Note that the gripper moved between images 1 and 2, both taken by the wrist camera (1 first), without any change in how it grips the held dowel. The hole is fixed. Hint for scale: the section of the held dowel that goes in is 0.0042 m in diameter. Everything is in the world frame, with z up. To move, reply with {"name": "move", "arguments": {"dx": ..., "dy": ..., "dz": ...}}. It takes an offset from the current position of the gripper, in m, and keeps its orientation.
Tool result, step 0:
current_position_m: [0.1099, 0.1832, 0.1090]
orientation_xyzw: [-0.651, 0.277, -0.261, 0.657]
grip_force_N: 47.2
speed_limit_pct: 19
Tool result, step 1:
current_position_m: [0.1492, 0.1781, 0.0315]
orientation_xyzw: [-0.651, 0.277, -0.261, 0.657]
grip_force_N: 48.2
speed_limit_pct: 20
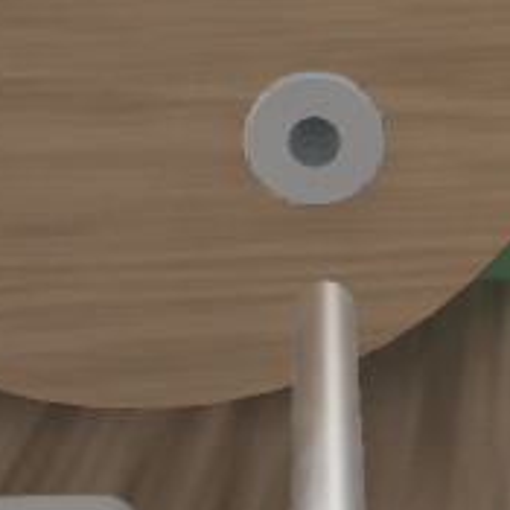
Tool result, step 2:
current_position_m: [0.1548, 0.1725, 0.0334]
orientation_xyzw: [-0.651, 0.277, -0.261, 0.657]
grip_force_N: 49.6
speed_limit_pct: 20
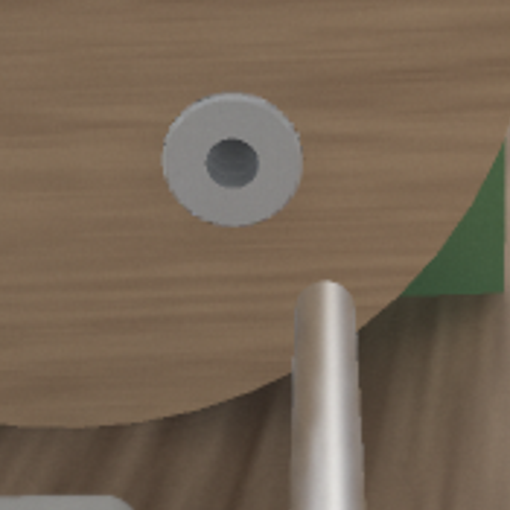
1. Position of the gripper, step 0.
[0.1099, 0.1832, 0.1090]
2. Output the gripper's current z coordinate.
0.0334
